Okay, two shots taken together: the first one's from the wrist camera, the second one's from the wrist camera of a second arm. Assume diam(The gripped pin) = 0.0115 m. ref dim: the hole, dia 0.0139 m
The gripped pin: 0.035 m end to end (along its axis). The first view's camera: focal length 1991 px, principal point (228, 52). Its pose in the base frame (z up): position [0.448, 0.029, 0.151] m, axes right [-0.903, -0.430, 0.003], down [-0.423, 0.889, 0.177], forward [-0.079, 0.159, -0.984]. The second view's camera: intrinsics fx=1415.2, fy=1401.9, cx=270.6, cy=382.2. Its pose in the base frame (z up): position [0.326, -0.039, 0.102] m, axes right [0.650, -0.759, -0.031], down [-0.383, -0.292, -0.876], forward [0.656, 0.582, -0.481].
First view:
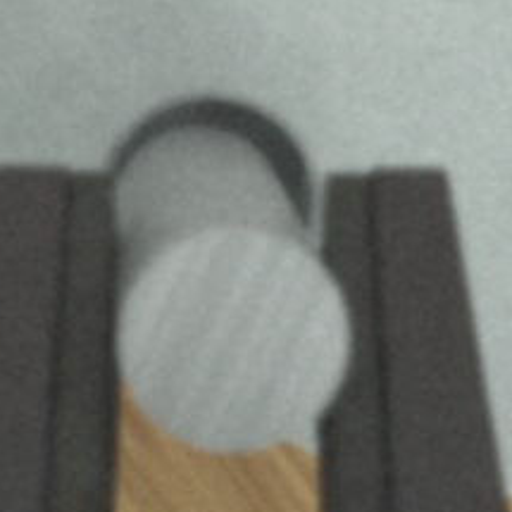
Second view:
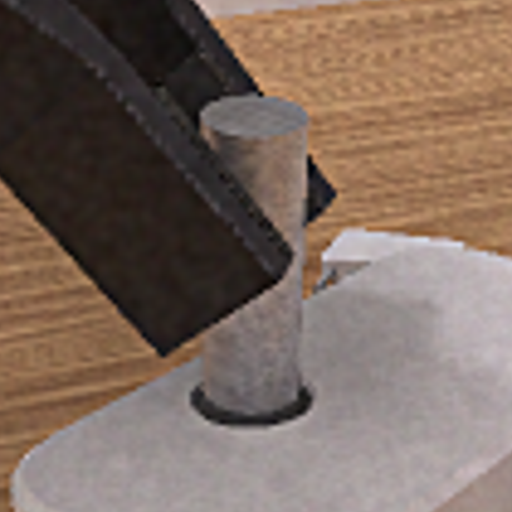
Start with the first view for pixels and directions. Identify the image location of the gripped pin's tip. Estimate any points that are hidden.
(197, 210)
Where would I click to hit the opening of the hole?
(210, 201)
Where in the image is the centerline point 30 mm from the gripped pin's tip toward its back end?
(227, 318)
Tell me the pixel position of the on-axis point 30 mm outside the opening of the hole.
(206, 344)
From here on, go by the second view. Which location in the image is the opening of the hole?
(253, 395)
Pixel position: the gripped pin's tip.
(250, 387)
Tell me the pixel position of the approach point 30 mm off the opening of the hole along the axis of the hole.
(242, 158)
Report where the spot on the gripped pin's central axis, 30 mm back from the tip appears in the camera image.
(254, 157)
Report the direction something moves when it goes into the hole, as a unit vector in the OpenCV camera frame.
[0.03, 0.88, 0.48]
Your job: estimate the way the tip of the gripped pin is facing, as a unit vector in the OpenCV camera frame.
[-0.02, 0.84, 0.55]
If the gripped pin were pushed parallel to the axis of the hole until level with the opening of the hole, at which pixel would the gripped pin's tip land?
(251, 392)
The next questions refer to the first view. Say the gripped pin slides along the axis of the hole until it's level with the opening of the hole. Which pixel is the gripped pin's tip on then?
(197, 208)
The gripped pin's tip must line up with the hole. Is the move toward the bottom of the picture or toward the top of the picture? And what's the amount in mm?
Up, 0.5 mm
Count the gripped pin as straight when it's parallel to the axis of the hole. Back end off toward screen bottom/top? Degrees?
Toward screen top, 4°
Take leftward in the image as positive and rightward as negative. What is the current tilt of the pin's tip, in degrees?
4°
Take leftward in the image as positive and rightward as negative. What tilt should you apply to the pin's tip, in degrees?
-4°
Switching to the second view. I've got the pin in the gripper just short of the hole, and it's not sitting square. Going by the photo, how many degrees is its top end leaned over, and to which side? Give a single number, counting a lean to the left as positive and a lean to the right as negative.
-3°
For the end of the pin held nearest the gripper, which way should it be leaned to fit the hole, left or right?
left
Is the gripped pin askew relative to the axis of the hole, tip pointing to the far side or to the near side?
Far side
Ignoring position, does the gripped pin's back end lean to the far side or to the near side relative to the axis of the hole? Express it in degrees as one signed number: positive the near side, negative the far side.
5
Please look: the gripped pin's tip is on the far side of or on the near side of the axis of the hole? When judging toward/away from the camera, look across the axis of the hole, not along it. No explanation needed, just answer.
Far side
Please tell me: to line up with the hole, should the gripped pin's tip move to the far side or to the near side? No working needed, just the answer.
Near side
